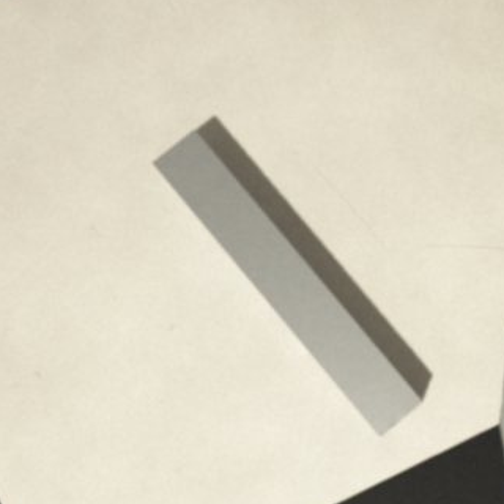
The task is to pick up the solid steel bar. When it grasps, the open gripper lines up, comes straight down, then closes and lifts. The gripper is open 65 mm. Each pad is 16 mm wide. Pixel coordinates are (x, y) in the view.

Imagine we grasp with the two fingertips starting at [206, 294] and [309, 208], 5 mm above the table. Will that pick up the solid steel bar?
Yes.
